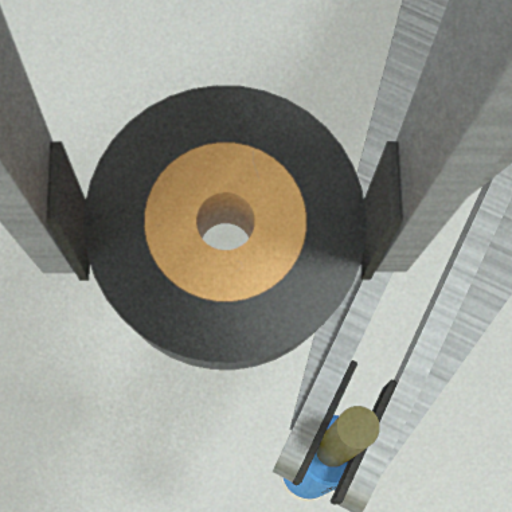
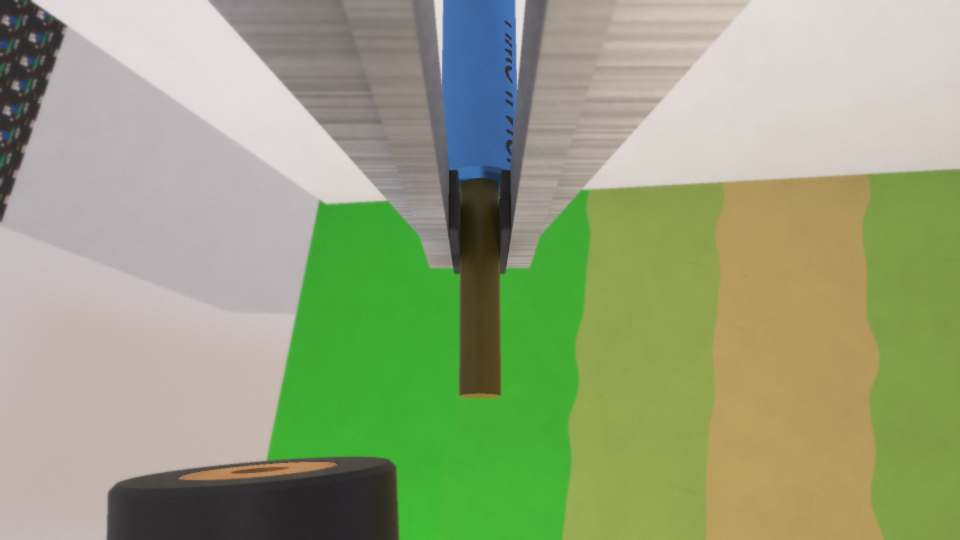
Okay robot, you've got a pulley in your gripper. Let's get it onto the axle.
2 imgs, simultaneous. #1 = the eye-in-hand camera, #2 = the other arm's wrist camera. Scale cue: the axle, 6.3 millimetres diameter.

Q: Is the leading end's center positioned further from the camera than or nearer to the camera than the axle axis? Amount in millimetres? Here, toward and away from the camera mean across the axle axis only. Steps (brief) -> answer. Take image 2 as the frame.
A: Leading end at (260, 470), axle at (480, 396)
Gap along the axis ≈ 10.8 mm
Pushed straight on, it lands at (267, 385)
Its miss has a component of 7.6 px nearer to the camera
Scale that way ≈ 0.88 px/mm
Offset = 7.6 / 0.88 = 8.6 mm
=> nearer, 8.6 mm
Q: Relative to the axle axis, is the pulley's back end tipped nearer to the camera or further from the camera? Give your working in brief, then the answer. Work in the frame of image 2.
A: If it were straight, the pulley would be seen about 89° from end-on
It's seen about 94° from end-on
Its back end leans 94 - 89 = 5° further from the camera, so its leading end points nearer to the camera
=> further
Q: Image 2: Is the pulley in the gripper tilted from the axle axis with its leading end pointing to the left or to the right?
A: left
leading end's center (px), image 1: (225, 248)
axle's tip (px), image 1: (358, 427)
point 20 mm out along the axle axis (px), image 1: (379, 408)
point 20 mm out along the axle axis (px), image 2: (480, 537)
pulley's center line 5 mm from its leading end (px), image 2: (260, 510)
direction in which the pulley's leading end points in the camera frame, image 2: [-0.06, -0.98, 0.16]
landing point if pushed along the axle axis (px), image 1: (225, 269)
